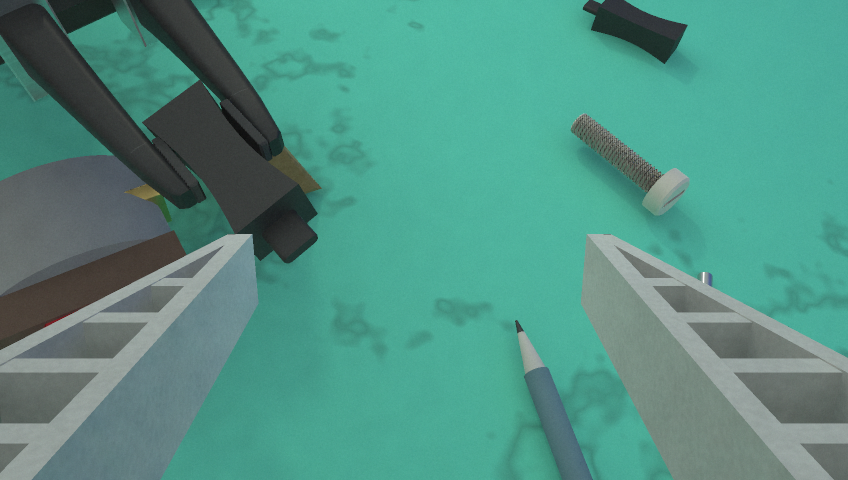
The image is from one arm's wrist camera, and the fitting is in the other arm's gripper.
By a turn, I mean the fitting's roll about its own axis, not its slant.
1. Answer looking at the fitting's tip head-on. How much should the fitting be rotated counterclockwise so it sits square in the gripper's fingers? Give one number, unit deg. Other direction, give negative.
-11
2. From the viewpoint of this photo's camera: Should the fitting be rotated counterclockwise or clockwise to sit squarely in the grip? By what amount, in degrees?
Clockwise, 11°
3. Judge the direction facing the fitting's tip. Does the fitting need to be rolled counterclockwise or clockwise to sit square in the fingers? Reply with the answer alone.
Clockwise
